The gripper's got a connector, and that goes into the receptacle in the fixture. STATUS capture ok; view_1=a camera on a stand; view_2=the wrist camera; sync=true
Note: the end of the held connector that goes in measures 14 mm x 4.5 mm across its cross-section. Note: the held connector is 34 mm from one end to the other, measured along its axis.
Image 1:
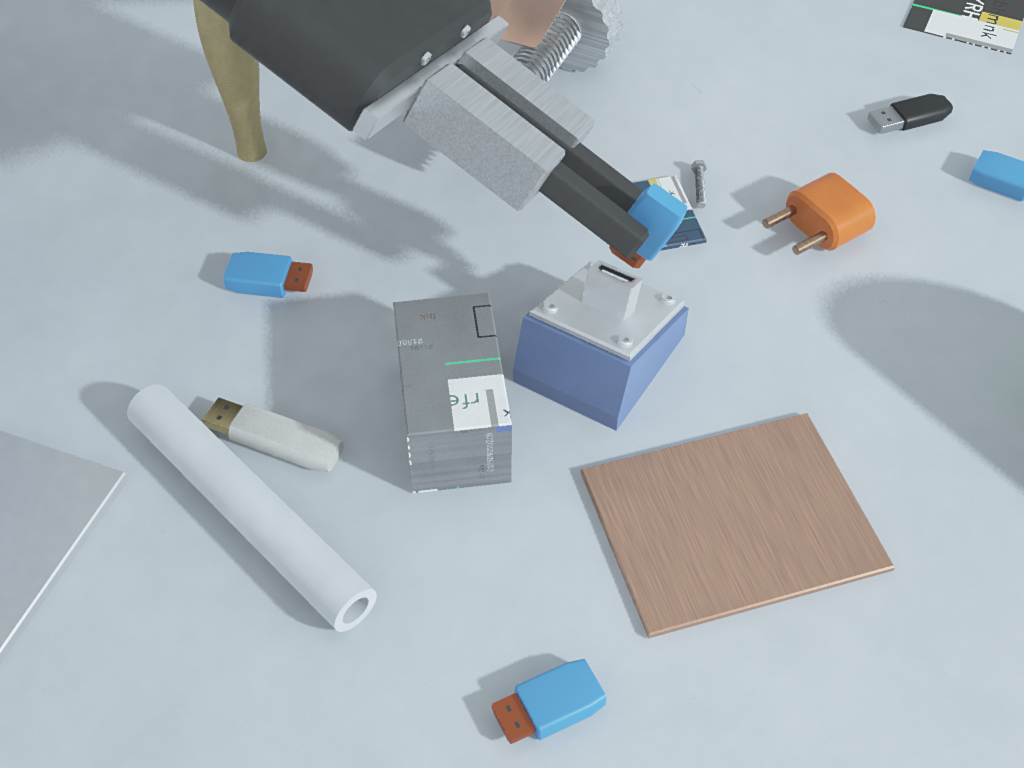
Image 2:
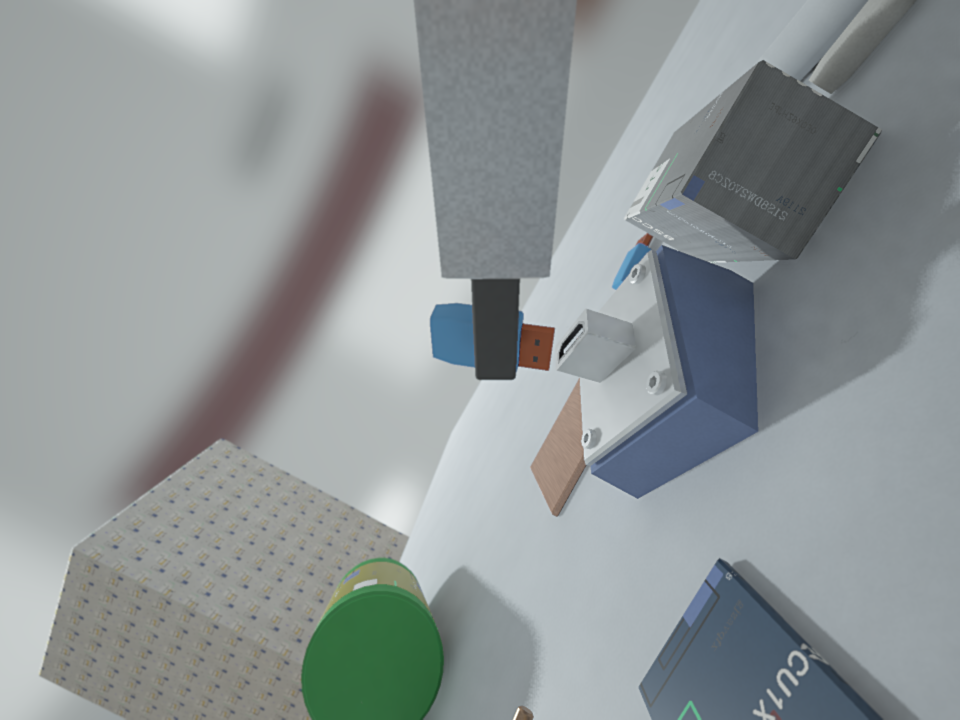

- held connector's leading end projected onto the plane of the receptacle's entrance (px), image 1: [621, 269]

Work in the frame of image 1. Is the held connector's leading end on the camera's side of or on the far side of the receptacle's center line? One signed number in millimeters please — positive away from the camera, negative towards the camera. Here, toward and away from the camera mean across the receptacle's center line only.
+4.0

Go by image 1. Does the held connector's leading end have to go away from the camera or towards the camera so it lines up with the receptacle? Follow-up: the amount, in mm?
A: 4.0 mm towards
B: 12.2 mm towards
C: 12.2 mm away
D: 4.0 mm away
A
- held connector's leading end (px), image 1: [624, 257]
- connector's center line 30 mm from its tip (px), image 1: [662, 207]
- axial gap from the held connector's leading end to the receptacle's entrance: 5.5 mm
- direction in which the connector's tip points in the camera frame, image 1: [-0.38, 0.53, 0.76]

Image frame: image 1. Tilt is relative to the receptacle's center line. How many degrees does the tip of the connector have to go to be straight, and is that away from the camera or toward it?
15°, toward the camera

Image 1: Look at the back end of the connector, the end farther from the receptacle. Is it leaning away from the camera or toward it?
Toward it

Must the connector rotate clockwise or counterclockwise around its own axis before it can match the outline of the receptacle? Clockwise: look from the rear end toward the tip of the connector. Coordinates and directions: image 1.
clockwise

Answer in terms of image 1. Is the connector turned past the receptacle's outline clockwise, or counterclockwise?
counterclockwise

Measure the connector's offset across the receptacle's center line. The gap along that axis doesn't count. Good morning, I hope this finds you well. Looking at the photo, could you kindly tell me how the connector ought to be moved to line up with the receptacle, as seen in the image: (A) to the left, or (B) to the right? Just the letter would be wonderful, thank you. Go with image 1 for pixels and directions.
A

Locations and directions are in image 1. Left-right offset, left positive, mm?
-1.8 mm
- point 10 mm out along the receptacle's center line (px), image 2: [538, 330]
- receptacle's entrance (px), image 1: [615, 274]
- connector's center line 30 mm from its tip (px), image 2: [447, 333]
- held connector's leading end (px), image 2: [552, 347]
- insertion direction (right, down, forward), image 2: [0.94, 0.26, 0.22]
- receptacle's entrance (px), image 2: [570, 340]
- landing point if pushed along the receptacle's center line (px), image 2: [570, 353]

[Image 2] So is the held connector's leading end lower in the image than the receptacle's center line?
yes

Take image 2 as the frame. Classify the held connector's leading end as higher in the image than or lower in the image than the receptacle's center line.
lower

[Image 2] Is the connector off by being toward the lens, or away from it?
Toward the lens, 2.7 mm.

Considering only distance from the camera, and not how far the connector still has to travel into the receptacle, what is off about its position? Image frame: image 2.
It is too close to the camera
